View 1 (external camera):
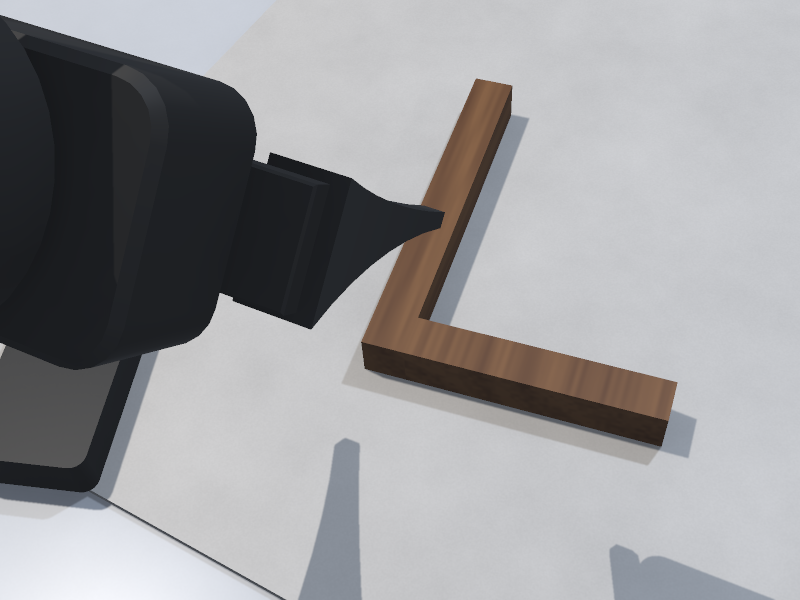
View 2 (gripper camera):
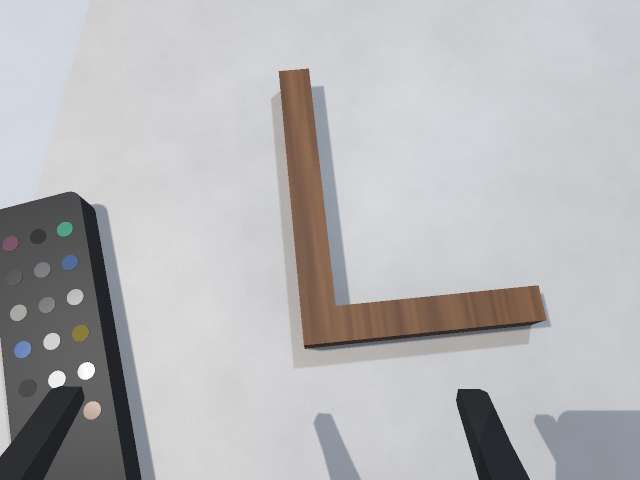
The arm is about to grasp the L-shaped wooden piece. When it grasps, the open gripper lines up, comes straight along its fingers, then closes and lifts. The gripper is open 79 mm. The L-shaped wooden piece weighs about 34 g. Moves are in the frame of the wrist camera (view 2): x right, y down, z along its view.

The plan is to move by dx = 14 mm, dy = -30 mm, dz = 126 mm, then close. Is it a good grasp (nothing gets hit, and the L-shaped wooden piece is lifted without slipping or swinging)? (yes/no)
yes

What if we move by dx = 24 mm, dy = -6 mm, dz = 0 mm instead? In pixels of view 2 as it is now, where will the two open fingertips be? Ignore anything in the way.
[197, 363] and [571, 365]

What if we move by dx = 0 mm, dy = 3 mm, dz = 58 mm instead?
[167, 348] and [408, 349]
